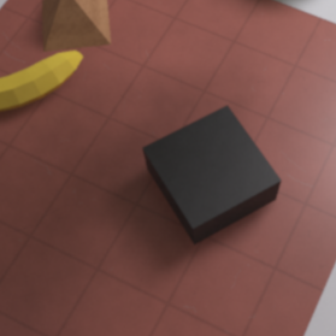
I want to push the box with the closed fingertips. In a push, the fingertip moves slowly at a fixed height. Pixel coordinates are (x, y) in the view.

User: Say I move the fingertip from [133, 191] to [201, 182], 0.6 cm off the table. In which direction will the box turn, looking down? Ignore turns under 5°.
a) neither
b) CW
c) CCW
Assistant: a
